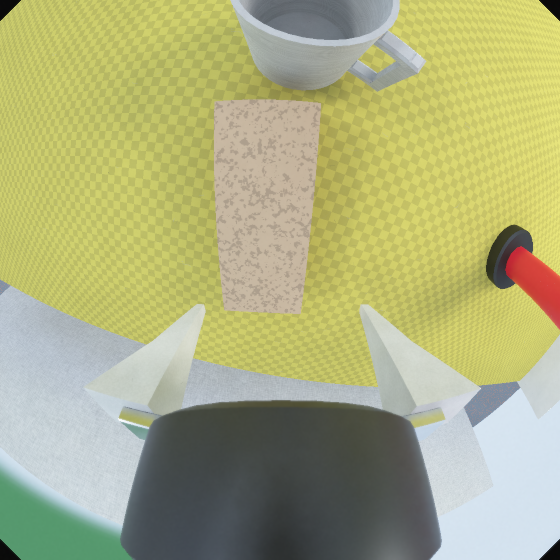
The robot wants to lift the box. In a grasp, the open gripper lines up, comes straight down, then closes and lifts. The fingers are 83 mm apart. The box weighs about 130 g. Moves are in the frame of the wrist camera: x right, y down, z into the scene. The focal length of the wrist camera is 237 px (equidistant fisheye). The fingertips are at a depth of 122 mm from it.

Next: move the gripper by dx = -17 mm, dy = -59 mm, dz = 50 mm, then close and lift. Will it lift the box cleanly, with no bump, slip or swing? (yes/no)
yes

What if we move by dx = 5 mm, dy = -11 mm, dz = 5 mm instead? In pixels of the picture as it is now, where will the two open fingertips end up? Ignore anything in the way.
[214, 287] and [365, 287]

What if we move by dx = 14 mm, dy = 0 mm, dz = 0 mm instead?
[229, 307] and [382, 306]

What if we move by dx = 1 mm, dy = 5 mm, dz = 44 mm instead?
[224, 306] and [340, 307]

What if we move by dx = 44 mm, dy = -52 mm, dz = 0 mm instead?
[286, 210] and [424, 218]

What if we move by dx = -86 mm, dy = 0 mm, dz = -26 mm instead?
[62, 305] and [180, 314]

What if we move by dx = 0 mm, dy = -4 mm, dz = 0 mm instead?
[204, 300] and [360, 300]

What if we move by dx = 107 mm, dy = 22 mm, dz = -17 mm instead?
[410, 352] and [504, 335]

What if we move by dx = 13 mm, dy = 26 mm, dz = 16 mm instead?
[235, 347] and [369, 345]
